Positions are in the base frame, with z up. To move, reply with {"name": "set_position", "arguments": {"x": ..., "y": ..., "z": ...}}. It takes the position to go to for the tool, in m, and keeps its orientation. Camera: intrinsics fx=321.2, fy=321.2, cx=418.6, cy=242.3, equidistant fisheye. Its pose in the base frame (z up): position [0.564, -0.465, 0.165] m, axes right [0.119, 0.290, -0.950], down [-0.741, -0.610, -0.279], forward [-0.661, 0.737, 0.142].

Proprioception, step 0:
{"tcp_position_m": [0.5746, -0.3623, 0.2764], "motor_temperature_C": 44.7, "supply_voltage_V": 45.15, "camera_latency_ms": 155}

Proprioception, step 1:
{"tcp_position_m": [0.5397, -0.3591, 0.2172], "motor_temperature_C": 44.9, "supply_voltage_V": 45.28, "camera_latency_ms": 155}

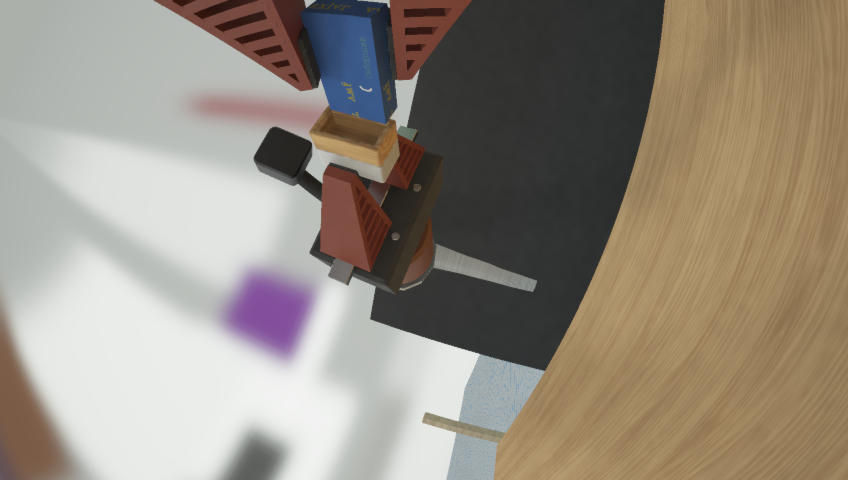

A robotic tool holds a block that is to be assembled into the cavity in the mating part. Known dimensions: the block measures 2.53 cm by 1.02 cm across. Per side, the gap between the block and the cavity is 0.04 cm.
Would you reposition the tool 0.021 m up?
{"name": "set_position", "arguments": {"x": 0.5397, "y": -0.3591, "z": 0.2382}}

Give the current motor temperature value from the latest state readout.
44.9 C

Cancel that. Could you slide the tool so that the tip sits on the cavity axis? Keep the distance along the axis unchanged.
{"name": "set_position", "arguments": {"x": 0.5372, "y": -0.3639, "z": 0.2214}}
